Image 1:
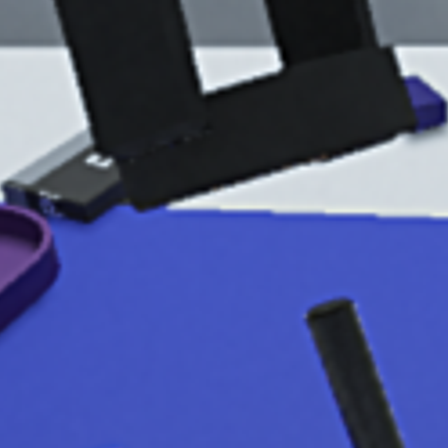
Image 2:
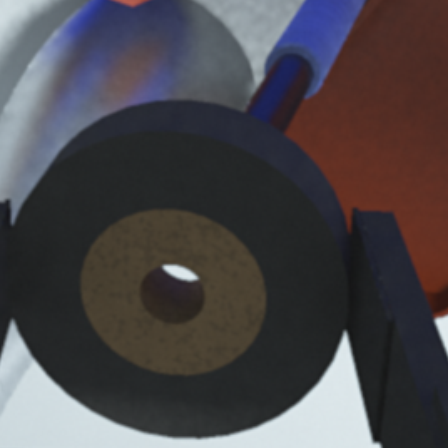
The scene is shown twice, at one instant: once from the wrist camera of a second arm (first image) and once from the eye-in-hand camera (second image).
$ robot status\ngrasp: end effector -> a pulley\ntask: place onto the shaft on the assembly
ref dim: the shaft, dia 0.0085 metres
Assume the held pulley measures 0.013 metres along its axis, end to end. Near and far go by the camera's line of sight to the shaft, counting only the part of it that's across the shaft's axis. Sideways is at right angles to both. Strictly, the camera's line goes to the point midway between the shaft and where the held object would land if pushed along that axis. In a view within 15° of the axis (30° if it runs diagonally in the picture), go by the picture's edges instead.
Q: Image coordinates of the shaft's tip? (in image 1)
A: (327, 305)

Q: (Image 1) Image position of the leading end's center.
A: (279, 171)

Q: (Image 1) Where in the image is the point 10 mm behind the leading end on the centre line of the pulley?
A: (257, 107)

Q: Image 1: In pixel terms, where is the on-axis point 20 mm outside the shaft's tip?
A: (283, 185)

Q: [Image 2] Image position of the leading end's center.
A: (187, 252)

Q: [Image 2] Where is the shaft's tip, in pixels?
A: (227, 184)

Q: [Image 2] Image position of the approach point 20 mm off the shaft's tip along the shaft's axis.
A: (191, 244)

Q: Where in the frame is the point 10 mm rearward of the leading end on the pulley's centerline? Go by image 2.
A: (175, 285)

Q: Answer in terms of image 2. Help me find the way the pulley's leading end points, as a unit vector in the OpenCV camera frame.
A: [0.18, -0.43, 0.88]

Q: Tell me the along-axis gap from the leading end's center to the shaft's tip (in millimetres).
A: 22.1

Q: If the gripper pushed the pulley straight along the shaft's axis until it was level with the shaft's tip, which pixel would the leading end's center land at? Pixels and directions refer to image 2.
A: (227, 184)

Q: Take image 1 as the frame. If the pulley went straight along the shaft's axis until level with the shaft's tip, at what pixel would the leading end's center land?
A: (327, 305)

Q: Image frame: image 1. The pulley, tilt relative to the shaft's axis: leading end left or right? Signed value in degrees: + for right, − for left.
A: -1.1

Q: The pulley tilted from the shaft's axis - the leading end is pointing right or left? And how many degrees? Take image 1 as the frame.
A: 1.1° left

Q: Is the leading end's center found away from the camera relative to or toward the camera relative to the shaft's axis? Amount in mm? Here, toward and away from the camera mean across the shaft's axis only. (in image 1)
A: 0.0 mm

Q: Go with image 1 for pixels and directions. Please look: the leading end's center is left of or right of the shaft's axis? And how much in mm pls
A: 0.1 mm right

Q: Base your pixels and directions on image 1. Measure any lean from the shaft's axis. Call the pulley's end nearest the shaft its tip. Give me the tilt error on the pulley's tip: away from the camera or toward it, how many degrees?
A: Toward the camera, 7.9°

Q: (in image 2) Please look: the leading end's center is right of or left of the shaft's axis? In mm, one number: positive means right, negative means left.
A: 0.1

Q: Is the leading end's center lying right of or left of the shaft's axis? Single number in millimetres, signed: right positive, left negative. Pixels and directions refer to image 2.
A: 0.1
